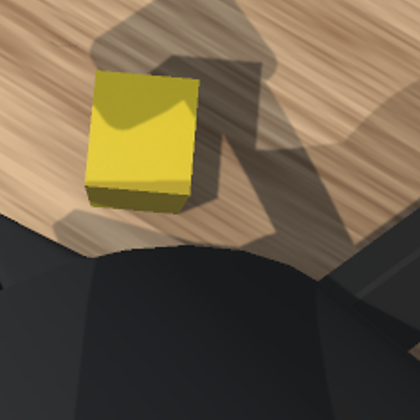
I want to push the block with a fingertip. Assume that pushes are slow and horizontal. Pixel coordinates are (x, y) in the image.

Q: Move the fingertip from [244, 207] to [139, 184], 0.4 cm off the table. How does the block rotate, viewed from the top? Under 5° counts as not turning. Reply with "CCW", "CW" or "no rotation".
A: CW
